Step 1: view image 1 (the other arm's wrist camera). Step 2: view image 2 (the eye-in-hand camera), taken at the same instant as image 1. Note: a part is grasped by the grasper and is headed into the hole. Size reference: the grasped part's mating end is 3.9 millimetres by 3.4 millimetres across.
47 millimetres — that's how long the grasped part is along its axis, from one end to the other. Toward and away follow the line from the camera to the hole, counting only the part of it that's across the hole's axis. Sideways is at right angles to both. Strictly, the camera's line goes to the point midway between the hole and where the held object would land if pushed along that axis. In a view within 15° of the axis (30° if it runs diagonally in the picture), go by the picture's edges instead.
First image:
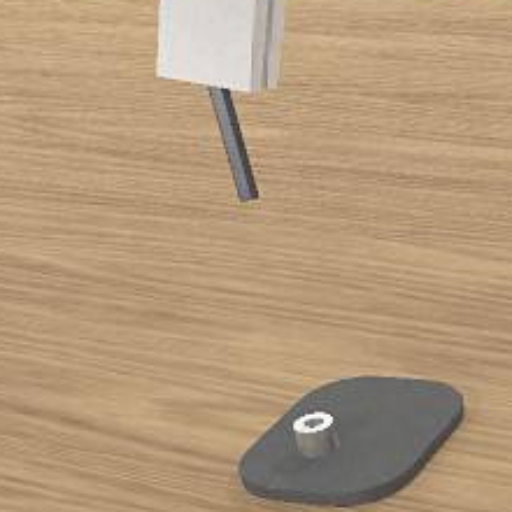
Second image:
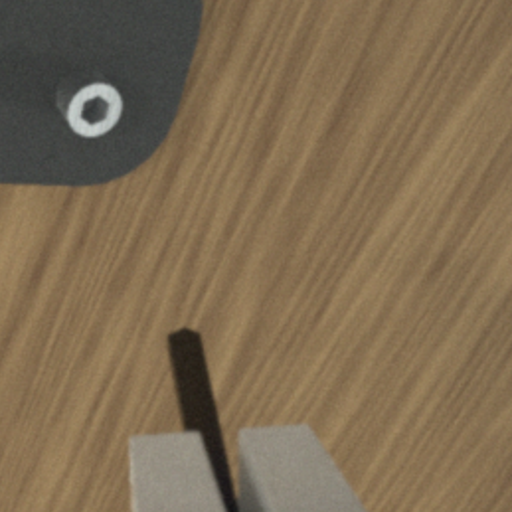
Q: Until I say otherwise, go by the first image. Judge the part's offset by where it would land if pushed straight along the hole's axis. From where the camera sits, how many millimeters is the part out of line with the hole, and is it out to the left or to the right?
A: 2.2 mm, to the left
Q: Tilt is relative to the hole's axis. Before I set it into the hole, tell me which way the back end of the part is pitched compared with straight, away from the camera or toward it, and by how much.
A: Away from the camera by 16°
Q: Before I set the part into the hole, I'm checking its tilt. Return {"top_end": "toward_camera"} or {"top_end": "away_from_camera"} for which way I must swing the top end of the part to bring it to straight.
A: {"top_end": "toward_camera"}
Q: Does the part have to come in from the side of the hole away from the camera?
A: Yes
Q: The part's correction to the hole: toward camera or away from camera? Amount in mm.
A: Toward camera, 6.9 mm.
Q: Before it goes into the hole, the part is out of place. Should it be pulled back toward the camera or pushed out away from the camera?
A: Pulled back
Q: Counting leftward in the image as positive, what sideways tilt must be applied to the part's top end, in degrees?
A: -3°
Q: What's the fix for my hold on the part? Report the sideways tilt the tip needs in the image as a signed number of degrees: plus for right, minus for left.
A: -3°
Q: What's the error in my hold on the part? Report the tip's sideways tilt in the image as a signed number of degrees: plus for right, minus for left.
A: 3°
